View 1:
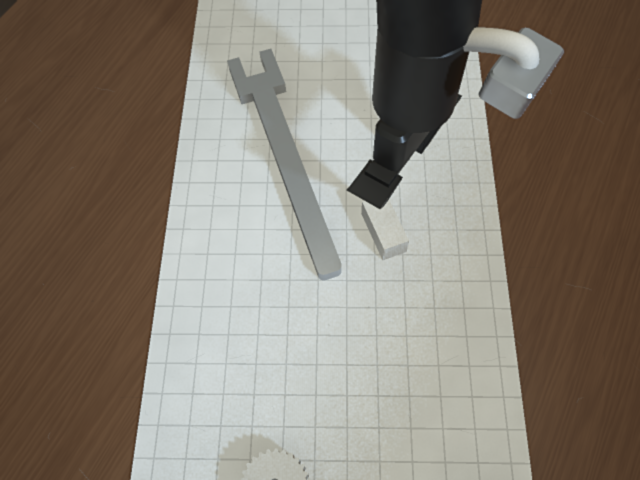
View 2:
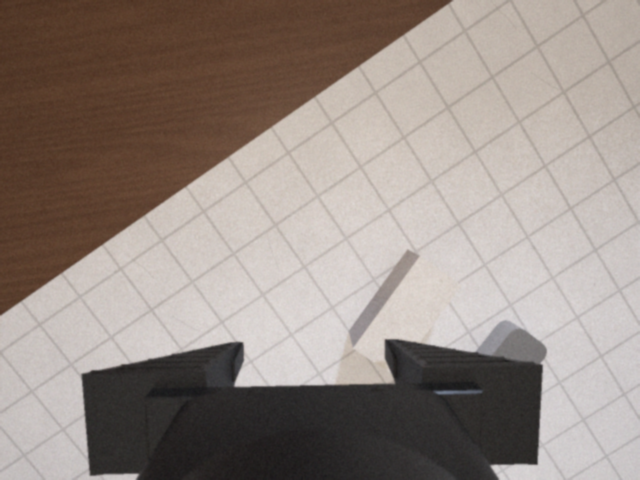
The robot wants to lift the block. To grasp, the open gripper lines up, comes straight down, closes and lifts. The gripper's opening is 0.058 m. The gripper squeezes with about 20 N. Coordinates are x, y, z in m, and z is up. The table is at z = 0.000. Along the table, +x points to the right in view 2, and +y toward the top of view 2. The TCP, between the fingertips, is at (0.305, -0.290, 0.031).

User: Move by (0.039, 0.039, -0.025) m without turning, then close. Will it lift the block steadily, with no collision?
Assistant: No

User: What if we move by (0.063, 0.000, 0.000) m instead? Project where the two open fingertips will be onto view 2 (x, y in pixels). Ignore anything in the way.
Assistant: (396, 349) and (534, 347)

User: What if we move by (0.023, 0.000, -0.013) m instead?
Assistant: (301, 338) and (430, 336)

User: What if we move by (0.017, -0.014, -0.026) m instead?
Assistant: (289, 357) and (409, 355)

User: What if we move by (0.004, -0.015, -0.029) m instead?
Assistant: (262, 356) and (380, 354)
